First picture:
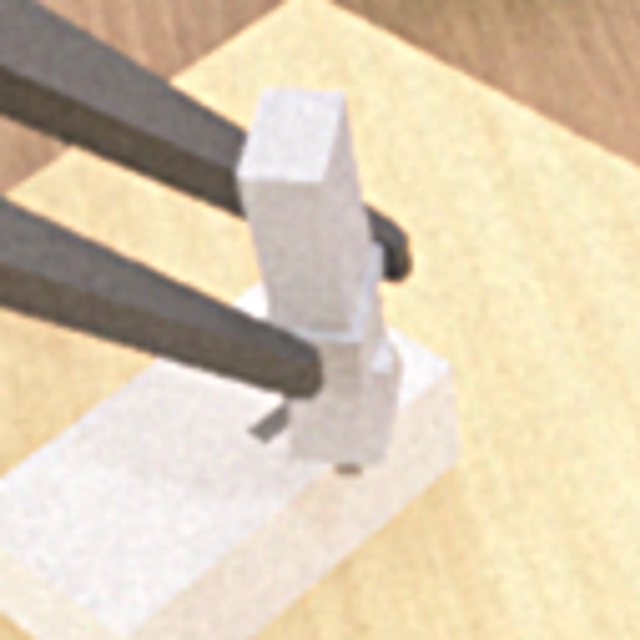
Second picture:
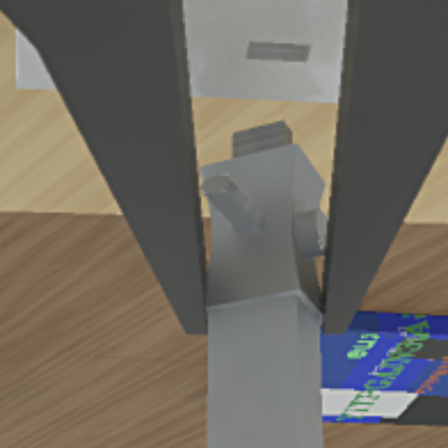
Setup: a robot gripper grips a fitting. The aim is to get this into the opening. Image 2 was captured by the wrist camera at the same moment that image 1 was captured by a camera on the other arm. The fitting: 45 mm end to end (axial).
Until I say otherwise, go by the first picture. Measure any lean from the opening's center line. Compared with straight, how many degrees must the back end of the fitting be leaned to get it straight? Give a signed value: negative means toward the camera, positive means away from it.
+5°

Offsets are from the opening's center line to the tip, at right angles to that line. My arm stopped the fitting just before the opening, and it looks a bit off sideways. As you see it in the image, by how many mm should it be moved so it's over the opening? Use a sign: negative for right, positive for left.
+6.9 mm

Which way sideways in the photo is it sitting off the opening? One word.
right

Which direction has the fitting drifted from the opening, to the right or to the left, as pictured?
It has drifted to the right.

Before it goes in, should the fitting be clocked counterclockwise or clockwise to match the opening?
clockwise

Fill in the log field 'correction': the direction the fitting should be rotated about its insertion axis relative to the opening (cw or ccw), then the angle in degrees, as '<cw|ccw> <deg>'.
cw 34

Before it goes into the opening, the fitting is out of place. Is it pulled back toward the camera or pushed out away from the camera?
Pulled back

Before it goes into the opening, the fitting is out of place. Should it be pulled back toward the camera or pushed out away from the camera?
Pushed out

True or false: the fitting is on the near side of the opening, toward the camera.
True

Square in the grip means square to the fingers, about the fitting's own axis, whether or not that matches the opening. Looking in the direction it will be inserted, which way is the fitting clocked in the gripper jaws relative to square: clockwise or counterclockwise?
Counterclockwise

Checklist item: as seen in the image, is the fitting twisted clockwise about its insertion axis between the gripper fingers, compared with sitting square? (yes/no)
No

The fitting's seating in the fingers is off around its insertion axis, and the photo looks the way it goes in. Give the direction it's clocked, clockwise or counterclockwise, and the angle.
counterclockwise, 23°
